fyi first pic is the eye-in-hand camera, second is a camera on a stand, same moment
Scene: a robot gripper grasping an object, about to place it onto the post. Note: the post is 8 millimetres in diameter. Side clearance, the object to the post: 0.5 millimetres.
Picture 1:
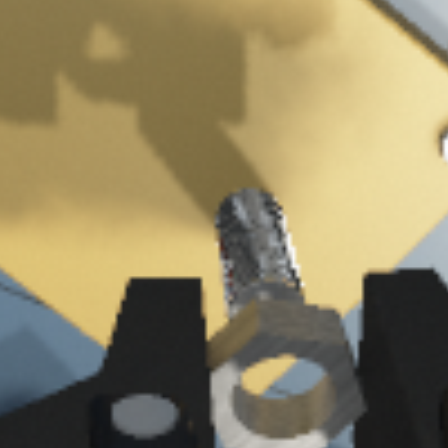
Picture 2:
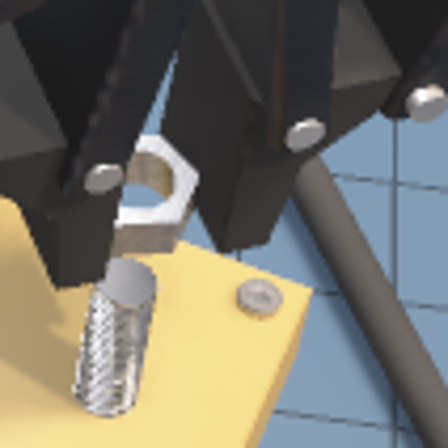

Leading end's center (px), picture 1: (279, 359)
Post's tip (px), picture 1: (267, 313)
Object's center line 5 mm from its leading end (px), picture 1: (282, 388)
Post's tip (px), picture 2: (126, 280)
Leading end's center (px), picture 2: (133, 213)
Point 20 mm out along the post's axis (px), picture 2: (145, 178)
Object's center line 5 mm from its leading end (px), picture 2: (136, 188)
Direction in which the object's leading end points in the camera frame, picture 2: [0.07, 0.67, 0.73]
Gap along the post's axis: 11.5 mm
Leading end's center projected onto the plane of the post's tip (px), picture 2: (122, 271)
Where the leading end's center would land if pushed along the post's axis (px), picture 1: (268, 301)
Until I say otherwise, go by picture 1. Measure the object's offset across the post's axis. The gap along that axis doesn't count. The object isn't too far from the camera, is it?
No, it isn't.
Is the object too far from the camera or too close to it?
Too close to the camera, by 1.4 mm.
